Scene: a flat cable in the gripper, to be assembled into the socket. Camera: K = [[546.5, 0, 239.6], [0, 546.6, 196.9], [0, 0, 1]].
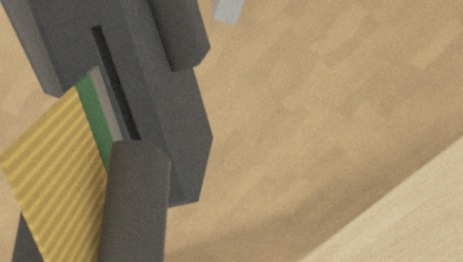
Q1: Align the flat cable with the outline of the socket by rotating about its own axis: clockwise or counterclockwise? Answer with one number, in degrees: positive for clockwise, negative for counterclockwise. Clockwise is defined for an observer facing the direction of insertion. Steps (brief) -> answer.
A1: Across its leading end, its midline runs from (95, 67) to (138, 192)
Matched to the socket, that would run from (93, 67) to (140, 191)
So it's rolled about 2° clockwise
So: -2

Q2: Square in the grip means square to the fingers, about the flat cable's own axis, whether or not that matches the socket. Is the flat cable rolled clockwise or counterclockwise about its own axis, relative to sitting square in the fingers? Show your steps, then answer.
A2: Across its leading end, its midline runs from (95, 67) to (138, 192)
Square in the fingers, that would run from (108, 65) to (126, 193)
So it's rolled about 11° counterclockwise
So: counterclockwise

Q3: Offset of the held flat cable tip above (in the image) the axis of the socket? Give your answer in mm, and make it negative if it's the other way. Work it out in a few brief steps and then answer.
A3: Leading end at (118, 133), socket at (119, 95)
Gap along the axis ≈ 6.2 mm
Pushed straight in, it lands at (127, 119)
Its miss has a component of 24.6 px down in the image
Scale that way ≈ 6.24 px/mm
Offset = 24.6 / 6.24 = 3.9 mm
So: -3.9

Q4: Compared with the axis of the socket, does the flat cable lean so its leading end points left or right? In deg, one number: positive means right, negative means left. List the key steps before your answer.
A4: Leading end at (118, 133)
30 mm back along its center line: (46, 243)
If it were straight, that would be at (46, 236)
The difference has a component of 0.9 px left
At about 10.02 px/mm, that's 0.9 / 10.02 = 0.1 mm
Its rear end leans asin(0.1 / 30) = 0° that way
So: 0

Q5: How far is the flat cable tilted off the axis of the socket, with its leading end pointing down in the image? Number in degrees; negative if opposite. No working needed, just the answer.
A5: -2

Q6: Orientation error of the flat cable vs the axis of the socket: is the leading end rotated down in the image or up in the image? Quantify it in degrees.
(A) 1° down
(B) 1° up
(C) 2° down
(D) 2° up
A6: D

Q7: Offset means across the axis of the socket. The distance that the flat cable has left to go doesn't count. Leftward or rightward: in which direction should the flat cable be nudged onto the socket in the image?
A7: Leftward

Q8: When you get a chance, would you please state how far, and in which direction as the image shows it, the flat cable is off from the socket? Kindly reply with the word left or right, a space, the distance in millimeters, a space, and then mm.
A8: right 0.9 mm

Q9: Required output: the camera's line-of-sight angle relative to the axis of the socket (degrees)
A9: 21°

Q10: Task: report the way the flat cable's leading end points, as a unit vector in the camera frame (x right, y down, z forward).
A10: [0.04, -0.47, 0.88]

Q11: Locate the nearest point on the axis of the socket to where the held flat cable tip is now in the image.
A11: (109, 107)
